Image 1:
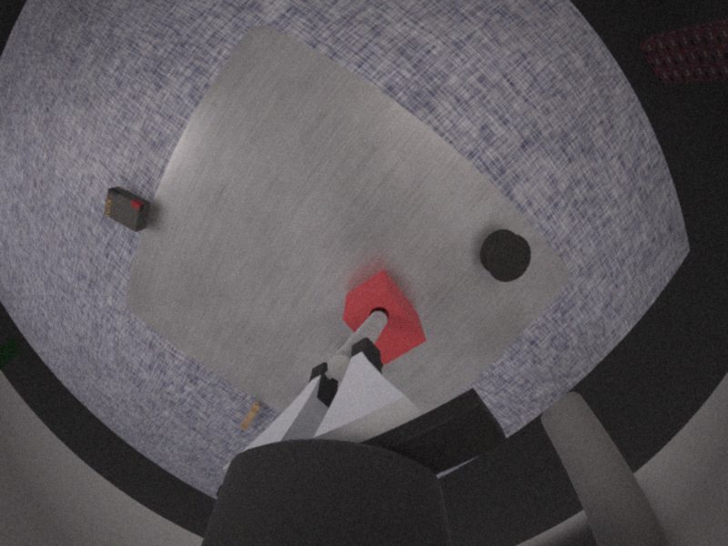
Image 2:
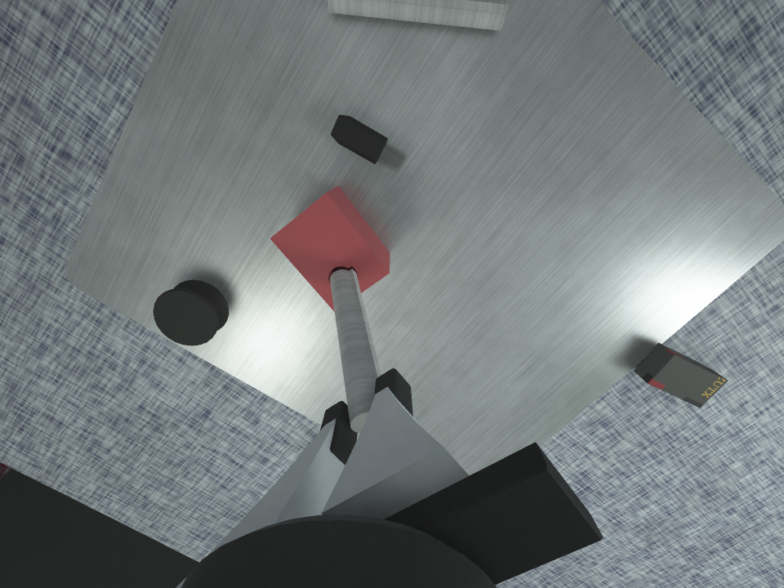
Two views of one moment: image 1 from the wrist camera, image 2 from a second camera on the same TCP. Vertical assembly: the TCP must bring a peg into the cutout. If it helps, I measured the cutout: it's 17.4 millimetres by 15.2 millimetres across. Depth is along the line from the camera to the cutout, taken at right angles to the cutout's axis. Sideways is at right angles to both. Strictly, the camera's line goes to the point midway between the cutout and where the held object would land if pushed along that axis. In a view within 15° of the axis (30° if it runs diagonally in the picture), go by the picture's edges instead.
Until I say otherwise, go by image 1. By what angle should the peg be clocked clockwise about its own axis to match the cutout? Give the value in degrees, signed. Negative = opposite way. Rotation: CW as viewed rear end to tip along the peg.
0
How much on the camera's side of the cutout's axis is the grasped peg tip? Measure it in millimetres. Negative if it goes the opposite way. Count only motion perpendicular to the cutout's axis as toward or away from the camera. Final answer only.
-1
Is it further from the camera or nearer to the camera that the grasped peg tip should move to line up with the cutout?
nearer
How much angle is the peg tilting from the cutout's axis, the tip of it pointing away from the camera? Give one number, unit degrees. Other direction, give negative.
17
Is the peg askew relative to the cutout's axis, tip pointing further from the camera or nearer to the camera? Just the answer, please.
further
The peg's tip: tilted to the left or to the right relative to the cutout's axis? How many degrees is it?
right, 11°
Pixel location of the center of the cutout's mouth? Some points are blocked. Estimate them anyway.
[379, 315]
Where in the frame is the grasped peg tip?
[378, 319]
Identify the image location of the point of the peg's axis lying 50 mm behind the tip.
[363, 339]
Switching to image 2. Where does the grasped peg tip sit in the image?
[341, 279]
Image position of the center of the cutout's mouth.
[341, 278]
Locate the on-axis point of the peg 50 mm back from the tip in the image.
[353, 339]
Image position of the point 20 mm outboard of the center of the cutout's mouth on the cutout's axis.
[336, 290]
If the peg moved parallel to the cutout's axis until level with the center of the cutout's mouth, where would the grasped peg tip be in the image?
[342, 276]
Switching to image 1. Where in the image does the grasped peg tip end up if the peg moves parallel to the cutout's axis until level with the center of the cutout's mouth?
[378, 317]
